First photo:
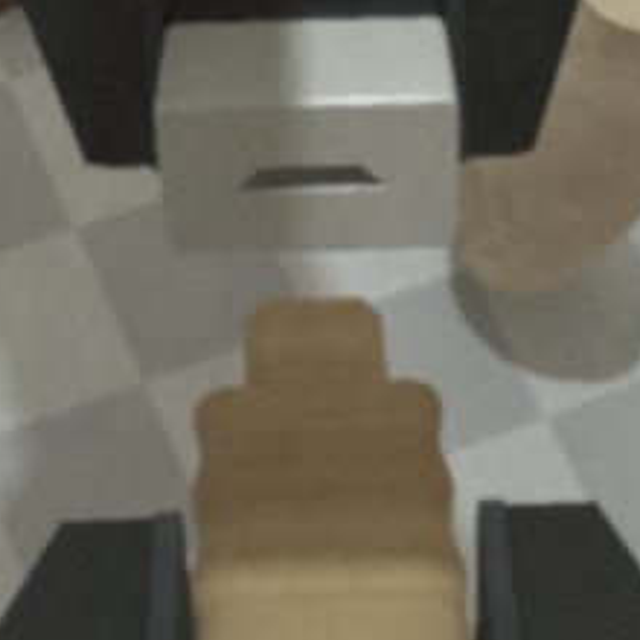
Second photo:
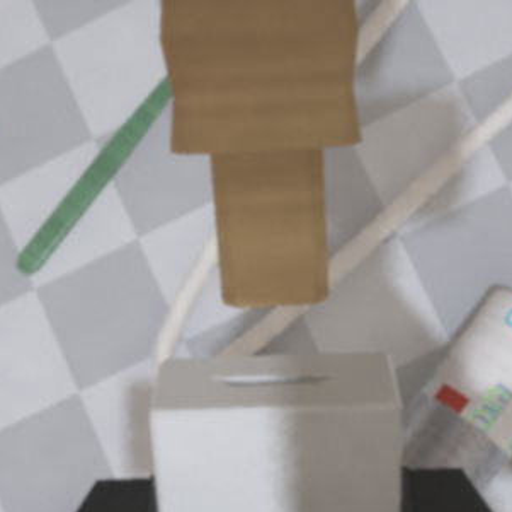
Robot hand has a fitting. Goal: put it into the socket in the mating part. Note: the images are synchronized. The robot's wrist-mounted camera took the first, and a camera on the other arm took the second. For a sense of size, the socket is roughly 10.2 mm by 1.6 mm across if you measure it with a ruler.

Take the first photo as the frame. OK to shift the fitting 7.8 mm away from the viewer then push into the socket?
No. That move goes the wrong way. Swing the fitting's rear end 3 degrees toward the viewer, pivoting on its tip. Shift the fitting 7.8 mm toward the viewer. Then push it straight in.
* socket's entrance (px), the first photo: (309,178)
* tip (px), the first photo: (311,306)
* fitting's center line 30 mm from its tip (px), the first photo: (328,576)
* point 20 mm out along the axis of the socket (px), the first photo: (311,319)
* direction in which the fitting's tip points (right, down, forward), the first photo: [-0.09, -0.61, 0.79]
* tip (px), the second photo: (275,304)
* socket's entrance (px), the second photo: (275,379)
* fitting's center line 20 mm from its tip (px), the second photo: (261,64)
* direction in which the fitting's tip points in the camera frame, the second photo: [0.05, 0.89, 0.45]
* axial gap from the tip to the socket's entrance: 3.7 mm
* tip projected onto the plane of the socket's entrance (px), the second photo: (277,344)
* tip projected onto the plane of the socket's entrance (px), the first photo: (311,281)
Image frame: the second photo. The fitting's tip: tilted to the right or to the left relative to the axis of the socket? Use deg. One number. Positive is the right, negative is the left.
1
